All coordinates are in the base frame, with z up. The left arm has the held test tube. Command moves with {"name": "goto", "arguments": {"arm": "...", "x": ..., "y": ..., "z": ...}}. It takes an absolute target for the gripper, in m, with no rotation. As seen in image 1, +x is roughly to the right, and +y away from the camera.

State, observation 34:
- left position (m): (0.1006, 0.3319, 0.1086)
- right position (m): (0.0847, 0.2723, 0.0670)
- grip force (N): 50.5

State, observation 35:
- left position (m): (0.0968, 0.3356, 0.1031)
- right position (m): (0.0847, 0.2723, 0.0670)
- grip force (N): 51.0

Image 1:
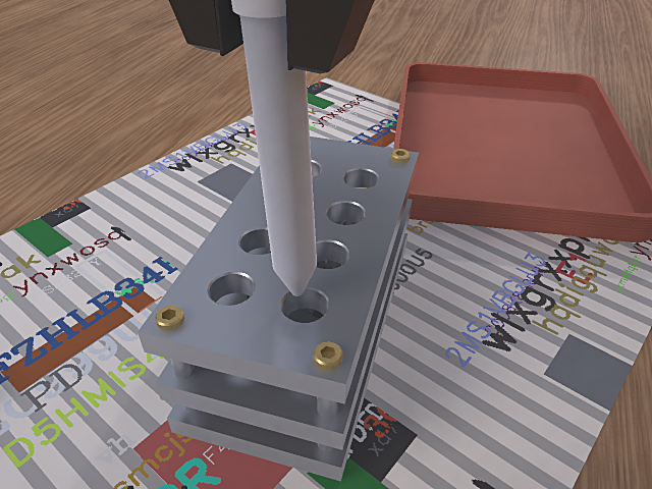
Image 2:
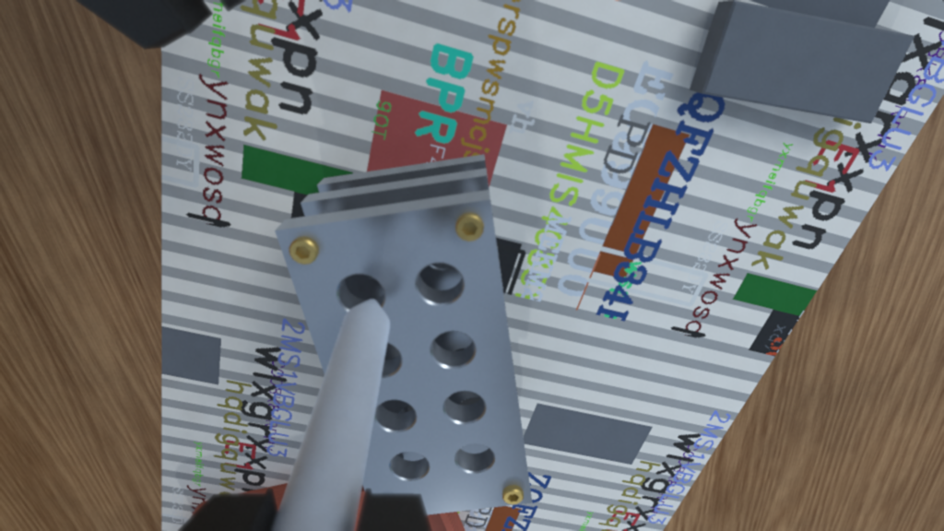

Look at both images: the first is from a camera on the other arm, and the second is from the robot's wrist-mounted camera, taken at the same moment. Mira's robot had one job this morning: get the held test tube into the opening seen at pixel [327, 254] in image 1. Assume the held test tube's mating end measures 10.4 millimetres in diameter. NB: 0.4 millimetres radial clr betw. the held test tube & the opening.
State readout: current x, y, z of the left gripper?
(0.0968, 0.3356, 0.1031)
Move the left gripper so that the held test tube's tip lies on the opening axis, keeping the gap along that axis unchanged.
{"name": "goto", "arguments": {"arm": "left", "x": 0.1044, "y": 0.3516, "z": 0.1031}}
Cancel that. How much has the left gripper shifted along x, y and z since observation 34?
(-0.0038, 0.0037, -0.0055)
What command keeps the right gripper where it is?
{"name": "goto", "arguments": {"arm": "right", "x": 0.0847, "y": 0.2723, "z": 0.0670}}
